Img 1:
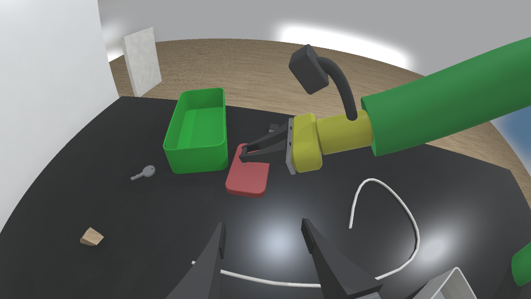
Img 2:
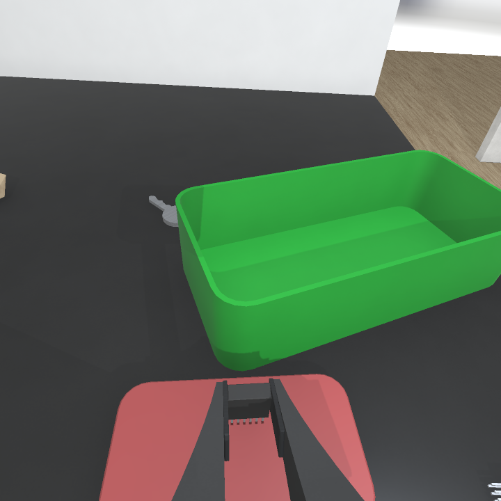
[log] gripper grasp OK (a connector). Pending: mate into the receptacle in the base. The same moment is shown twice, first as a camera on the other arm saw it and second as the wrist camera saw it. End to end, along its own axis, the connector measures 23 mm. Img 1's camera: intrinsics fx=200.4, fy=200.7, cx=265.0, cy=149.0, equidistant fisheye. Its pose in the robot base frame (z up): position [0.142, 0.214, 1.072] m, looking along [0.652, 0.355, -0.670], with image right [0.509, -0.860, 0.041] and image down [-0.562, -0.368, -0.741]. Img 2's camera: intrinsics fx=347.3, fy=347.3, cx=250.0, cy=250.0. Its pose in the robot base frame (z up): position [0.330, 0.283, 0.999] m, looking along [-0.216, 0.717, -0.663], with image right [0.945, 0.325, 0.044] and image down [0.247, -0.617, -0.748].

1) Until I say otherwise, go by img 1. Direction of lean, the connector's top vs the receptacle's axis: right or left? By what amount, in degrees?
0°

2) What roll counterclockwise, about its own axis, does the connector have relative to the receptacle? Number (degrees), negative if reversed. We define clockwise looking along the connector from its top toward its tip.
0

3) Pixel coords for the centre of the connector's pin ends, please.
(244, 161)

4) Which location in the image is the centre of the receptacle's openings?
(244, 162)

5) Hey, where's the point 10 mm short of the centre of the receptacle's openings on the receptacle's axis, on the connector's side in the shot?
(244, 157)

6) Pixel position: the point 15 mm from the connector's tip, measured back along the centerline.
(244, 154)

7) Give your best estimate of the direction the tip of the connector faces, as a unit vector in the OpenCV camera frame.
[-0.04, 0.74, 0.67]

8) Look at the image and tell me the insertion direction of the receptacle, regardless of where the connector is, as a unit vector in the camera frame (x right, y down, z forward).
[-0.04, 0.74, 0.67]

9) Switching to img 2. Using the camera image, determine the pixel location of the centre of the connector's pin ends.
(247, 417)

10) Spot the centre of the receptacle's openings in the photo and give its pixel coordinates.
(247, 419)

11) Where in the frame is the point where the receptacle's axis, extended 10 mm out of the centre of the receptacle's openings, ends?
(247, 409)

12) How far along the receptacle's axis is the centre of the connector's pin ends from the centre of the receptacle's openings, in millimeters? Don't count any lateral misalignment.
1.5 mm

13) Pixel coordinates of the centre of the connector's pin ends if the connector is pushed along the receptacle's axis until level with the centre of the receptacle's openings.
(246, 419)

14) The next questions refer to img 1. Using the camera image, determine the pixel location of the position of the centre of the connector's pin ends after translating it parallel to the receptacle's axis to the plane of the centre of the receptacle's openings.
(244, 162)
